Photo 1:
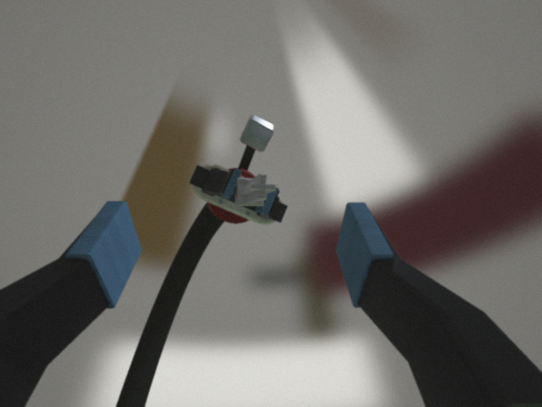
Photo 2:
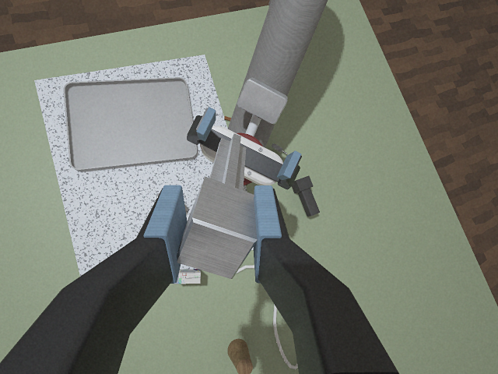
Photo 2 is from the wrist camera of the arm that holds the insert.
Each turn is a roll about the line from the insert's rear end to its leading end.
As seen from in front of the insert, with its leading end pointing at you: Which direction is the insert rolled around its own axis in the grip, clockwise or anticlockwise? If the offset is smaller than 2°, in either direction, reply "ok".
Anticlockwise
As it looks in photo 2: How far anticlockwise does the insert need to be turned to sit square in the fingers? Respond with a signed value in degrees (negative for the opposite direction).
+22
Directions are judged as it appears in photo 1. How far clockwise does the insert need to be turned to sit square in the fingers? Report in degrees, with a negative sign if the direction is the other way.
+22
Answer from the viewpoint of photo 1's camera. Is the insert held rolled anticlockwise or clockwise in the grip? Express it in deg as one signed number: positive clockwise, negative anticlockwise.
-22
